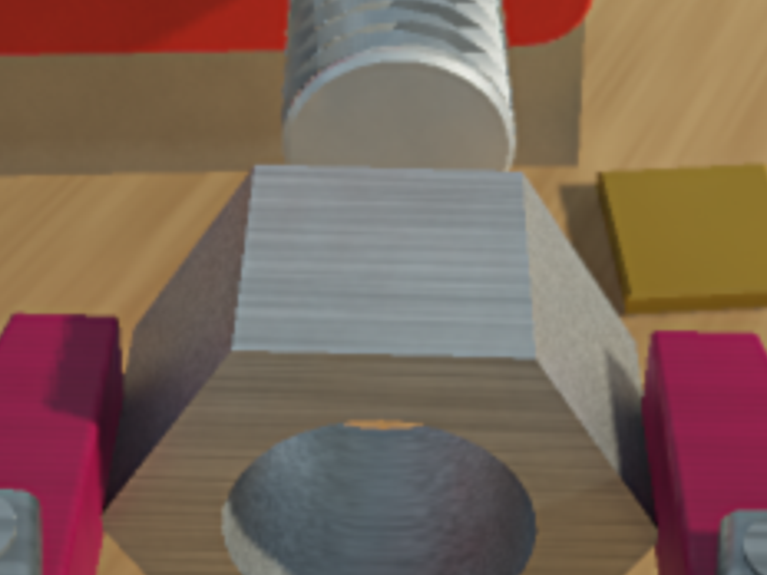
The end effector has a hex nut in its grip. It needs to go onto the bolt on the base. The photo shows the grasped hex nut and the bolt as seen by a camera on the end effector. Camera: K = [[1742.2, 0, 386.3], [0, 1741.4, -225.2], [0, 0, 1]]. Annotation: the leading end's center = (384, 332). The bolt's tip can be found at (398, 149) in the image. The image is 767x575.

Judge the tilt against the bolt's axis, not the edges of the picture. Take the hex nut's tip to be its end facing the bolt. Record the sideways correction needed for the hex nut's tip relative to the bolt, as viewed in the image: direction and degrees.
Left, 2°
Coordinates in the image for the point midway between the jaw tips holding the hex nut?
(383, 376)
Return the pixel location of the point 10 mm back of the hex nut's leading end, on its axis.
(381, 442)
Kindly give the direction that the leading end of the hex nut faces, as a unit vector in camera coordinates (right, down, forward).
[0.02, -0.48, 0.88]
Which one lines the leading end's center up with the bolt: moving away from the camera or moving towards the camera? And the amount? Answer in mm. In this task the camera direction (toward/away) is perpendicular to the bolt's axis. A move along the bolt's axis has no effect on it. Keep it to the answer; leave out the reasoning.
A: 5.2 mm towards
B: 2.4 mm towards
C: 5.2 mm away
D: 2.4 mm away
B
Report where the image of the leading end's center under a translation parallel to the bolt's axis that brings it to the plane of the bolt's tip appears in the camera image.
(382, 172)
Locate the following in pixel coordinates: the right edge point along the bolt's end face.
(508, 147)
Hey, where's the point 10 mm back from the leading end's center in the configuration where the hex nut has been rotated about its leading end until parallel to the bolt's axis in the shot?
(385, 441)
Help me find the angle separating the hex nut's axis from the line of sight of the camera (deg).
46
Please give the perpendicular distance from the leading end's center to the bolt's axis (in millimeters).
2.8
